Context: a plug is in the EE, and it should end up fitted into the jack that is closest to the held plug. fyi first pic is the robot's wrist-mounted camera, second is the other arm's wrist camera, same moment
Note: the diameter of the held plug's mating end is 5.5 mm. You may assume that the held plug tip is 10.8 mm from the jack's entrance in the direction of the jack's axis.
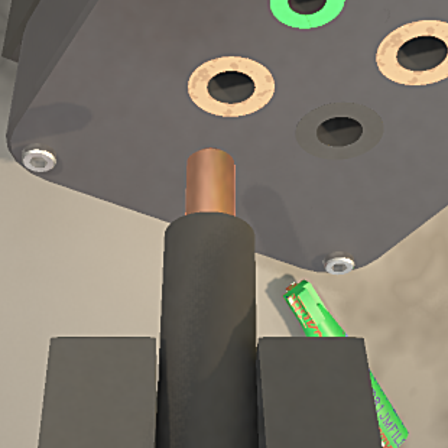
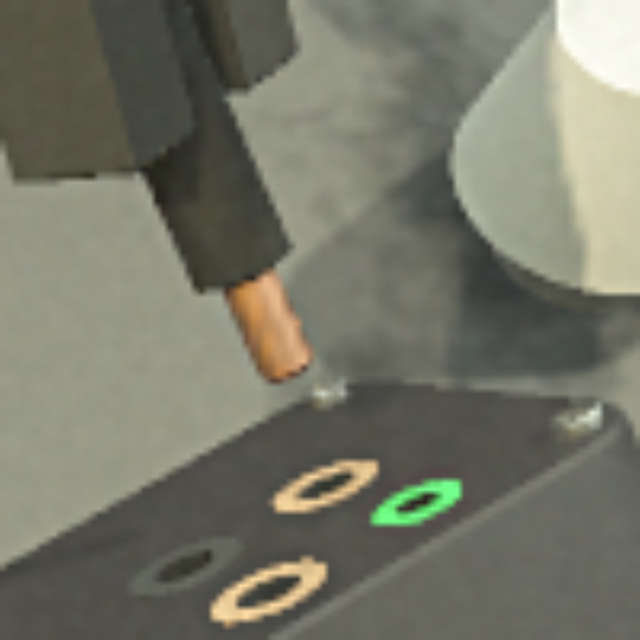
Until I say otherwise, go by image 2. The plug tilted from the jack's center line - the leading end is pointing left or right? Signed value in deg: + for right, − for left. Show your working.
Leading end at x=290, y=374
20 mm back along its center line: x=204, y=182
If it were straight, that would be at x=209, y=180
The difference has a component of 4.7 px left
At about 10.89 px/mm, that's 4.7 / 10.89 = 0.4 mm
Its back end leans asin(0.4 / 20) = 1° that way, so its leading end points right
So: 1

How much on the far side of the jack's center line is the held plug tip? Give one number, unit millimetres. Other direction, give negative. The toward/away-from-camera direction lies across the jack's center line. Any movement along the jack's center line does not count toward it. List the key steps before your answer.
Image 2: leading end at x=290, y=374, jack at x=325, y=486
Image 1: leading end at x=210, y=158, jack at x=231, y=87
Let g be the gap along the axis, d the offset away from image 2's camera, and s the offset to the right in image 2
s ≈ 1.0 mm
In image 2 it looks 11.0 mm out along the axis: 0.95 g + 0.3 d = 11.0
In image 1 it looks -2.4 mm across the axis (right is positive): -0.83 d - 0.55 s = -2.4
Solving: g = 10.9 mm, d = 2.2 mm
So: 2.2

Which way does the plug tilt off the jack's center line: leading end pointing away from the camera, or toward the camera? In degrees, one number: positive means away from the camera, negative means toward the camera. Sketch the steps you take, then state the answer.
If it were straight, the plug would be seen about 75° from end-on
It's seen about 76° from end-on
Its back end leans 76 - 75 = 1° away from the camera, so its leading end points toward the camera
So: -1

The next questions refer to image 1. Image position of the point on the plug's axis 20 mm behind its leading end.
x=208, y=309

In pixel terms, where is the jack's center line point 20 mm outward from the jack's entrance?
x=231, y=220

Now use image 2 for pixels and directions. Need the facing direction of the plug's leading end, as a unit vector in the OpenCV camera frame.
[0.42, 0.89, 0.18]

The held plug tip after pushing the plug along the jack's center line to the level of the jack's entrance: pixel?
x=332, y=475

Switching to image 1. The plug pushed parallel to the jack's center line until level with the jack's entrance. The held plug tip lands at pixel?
x=211, y=89
